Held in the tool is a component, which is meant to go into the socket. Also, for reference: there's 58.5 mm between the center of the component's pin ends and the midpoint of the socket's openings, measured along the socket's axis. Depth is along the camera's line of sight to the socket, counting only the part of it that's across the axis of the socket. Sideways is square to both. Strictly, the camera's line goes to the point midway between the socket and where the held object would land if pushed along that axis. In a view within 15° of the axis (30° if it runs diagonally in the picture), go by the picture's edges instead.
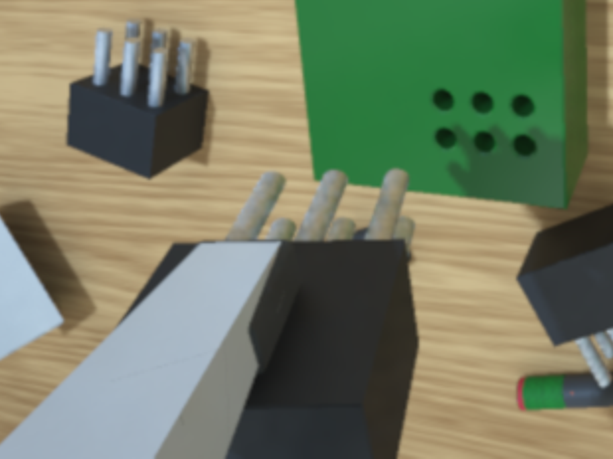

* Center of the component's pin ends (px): [340, 203]
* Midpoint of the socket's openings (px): [482, 123]
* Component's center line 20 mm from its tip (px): [305, 289]
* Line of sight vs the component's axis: 46°
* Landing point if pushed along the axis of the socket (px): [453, 92]
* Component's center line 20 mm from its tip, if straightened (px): [274, 267]
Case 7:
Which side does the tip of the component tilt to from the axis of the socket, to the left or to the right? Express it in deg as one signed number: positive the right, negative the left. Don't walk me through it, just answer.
-19
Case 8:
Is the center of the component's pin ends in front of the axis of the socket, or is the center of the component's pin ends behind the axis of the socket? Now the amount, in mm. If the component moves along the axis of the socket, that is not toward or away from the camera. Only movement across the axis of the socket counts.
0.9 mm in front
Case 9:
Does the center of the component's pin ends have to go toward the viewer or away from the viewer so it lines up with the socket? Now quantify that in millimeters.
0.9 mm away
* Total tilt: 19°
